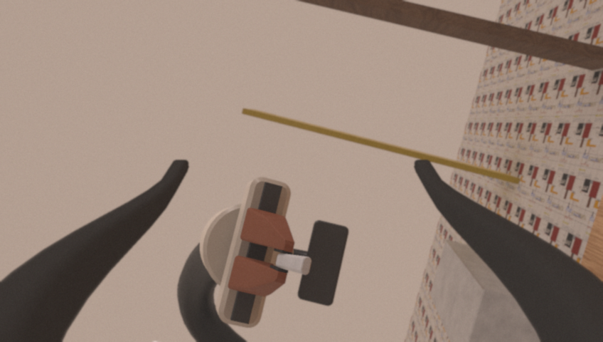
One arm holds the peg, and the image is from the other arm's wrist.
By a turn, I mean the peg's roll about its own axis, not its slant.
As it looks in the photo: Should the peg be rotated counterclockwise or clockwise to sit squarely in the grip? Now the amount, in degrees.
0°
